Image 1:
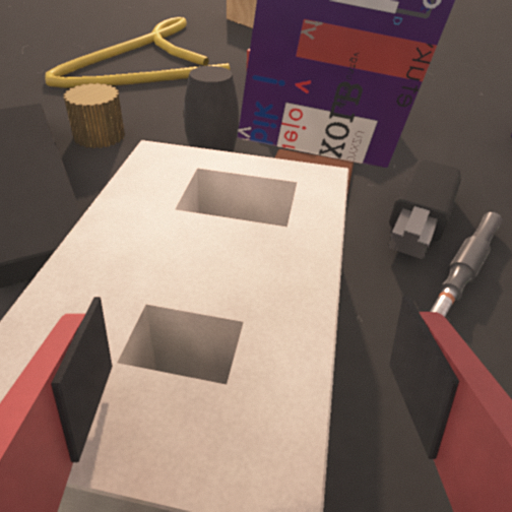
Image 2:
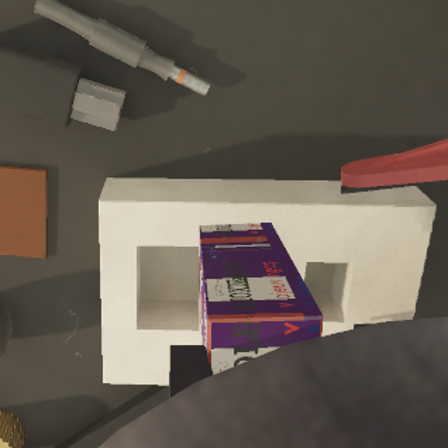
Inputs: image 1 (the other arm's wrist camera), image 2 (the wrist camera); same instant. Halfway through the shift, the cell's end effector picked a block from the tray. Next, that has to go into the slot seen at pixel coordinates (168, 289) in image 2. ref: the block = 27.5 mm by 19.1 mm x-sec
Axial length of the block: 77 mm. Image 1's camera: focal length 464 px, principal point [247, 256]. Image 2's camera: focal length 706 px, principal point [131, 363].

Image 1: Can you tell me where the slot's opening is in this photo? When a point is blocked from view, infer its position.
[238, 195]
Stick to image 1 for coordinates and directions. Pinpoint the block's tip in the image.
[313, 130]
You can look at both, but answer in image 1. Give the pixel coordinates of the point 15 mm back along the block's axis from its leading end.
[334, 51]
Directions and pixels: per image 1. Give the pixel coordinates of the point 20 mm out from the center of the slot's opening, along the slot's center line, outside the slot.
[240, 127]
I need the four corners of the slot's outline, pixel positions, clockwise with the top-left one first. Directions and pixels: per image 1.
[197, 167], [297, 182], [287, 227], [174, 209]
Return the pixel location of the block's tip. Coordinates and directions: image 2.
[234, 273]
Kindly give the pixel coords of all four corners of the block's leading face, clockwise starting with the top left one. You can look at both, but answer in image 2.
[201, 226], [269, 224], [267, 317], [202, 319]
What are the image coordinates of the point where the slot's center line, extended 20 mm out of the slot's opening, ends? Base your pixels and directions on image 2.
[167, 315]
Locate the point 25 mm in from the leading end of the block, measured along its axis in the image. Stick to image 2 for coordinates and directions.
[241, 301]
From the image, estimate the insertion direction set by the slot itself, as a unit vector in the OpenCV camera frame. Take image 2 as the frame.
[0.06, -0.48, 0.87]
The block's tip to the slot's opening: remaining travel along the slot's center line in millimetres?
30.6 mm
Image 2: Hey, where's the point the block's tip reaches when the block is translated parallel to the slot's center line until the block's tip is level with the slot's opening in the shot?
[228, 237]
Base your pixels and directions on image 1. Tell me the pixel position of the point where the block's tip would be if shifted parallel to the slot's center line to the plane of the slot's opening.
[296, 248]
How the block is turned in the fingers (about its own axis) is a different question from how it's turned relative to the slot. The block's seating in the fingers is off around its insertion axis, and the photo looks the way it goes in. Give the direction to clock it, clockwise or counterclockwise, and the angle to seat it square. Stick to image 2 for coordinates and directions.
clockwise, 3°
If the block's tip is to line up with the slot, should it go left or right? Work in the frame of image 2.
left
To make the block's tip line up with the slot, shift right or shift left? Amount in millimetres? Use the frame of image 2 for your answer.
19.9 mm left
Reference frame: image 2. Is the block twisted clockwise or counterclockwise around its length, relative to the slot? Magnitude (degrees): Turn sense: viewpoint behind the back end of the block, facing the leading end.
3° counterclockwise
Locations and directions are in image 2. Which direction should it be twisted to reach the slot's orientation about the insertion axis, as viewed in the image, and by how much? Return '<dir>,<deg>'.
clockwise,3
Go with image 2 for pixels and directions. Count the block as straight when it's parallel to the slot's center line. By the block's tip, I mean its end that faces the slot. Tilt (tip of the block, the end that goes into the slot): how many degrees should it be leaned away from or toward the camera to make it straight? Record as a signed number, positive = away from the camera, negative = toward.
-6°
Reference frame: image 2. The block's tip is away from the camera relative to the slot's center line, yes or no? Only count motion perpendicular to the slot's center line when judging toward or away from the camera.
no
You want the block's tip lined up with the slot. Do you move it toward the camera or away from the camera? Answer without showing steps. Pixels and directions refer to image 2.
away
